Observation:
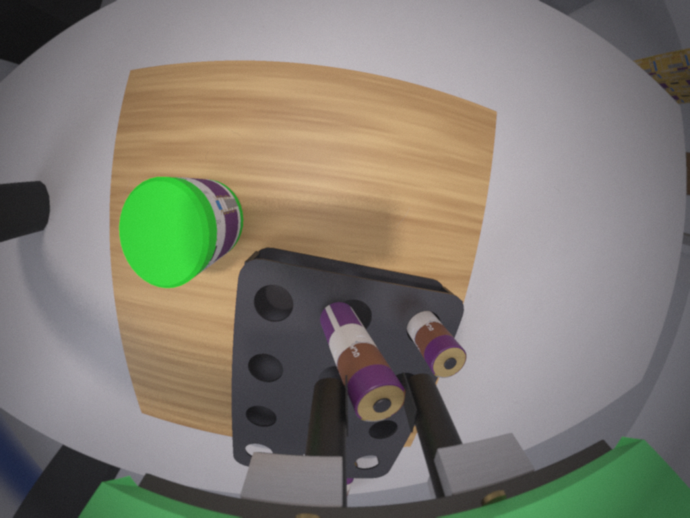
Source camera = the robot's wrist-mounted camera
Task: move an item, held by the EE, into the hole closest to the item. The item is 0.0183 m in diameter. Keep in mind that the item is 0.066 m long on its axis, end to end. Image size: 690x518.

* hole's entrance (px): (352, 317)
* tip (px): (337, 317)
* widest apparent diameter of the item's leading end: 35 px
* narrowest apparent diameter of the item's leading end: 30 px
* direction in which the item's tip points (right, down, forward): [-0.25, -0.27, 0.93]
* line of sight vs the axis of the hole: 27°
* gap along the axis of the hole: 1.5 mm
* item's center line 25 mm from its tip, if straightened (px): (340, 342)
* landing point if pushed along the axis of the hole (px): (337, 316)

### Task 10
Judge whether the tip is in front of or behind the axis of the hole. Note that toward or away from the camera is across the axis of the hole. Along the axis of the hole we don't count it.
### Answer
in front

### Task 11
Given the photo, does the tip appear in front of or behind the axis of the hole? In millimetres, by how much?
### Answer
in front, 2.5 mm

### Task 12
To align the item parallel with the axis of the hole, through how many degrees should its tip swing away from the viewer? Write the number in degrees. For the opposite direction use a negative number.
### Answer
4

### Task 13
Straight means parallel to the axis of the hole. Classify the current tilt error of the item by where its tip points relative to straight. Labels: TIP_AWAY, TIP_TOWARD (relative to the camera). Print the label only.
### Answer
TIP_TOWARD

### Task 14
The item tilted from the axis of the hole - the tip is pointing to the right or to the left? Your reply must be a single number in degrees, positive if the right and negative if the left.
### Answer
-9
